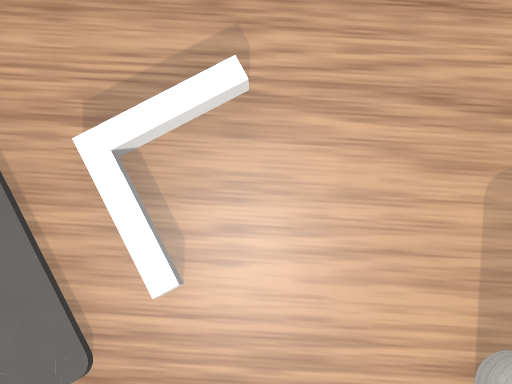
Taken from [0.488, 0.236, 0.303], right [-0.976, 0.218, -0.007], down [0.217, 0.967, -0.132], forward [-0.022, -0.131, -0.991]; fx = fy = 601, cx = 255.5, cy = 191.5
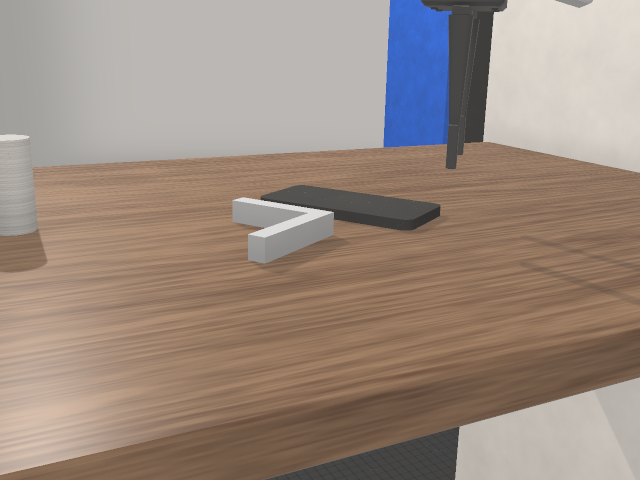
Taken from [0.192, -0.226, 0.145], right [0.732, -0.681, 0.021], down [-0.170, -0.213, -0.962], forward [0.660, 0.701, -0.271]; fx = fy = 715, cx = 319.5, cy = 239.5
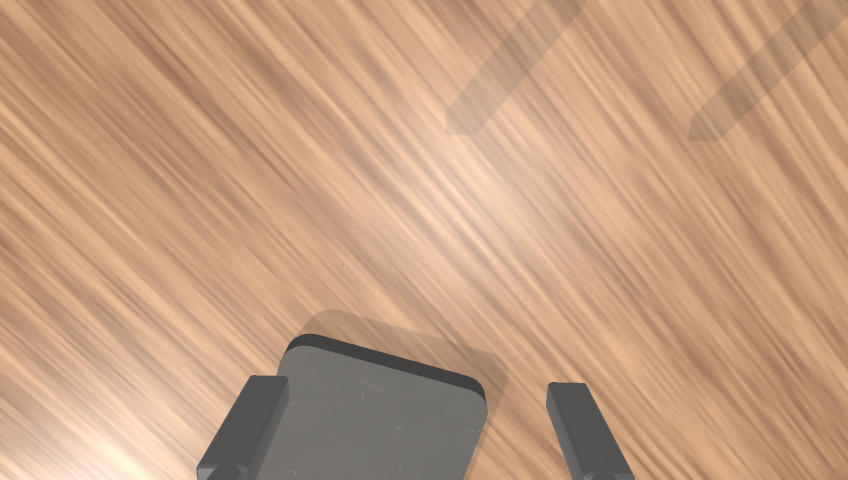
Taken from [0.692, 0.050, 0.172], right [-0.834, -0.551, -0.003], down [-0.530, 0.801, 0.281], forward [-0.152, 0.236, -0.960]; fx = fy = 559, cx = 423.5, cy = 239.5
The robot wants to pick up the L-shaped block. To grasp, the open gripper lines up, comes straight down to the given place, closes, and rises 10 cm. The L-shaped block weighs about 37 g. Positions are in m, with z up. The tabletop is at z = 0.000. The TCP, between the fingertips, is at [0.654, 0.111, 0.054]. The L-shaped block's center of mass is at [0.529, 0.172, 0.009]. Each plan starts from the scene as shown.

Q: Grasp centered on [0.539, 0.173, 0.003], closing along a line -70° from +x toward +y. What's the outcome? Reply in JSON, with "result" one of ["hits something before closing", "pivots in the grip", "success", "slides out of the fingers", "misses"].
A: {"result": "success"}

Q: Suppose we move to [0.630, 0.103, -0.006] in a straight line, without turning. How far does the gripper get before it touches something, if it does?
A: About 0.060 m

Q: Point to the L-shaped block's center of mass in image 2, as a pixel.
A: [284, 225]

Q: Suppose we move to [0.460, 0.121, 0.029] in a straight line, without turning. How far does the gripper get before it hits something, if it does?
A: All the way

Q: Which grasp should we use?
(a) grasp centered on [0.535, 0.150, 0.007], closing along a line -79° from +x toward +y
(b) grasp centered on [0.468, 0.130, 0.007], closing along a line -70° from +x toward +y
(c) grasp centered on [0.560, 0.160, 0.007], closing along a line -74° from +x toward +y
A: (a)

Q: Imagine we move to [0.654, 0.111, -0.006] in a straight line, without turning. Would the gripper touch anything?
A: Yes

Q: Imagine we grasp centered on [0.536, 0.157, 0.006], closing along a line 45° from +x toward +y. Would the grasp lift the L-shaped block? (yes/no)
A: no

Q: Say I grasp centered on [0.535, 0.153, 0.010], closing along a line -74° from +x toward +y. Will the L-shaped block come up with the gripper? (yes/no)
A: yes

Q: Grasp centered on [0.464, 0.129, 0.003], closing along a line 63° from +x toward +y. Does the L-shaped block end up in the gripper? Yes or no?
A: No

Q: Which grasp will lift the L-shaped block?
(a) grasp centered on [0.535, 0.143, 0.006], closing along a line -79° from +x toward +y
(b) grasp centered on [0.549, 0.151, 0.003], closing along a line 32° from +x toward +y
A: (a)

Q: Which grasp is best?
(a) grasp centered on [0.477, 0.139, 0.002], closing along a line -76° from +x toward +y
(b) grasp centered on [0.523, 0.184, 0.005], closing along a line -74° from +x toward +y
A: (a)
